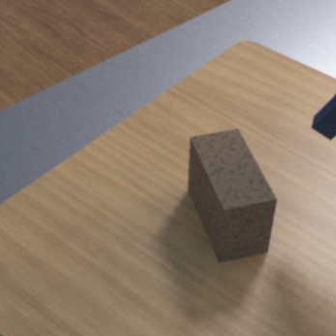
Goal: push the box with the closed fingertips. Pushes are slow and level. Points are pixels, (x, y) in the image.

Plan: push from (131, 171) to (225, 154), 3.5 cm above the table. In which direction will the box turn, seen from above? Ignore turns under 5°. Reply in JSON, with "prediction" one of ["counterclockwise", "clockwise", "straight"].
{"prediction": "clockwise"}

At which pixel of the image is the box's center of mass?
(228, 194)

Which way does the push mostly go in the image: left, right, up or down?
right
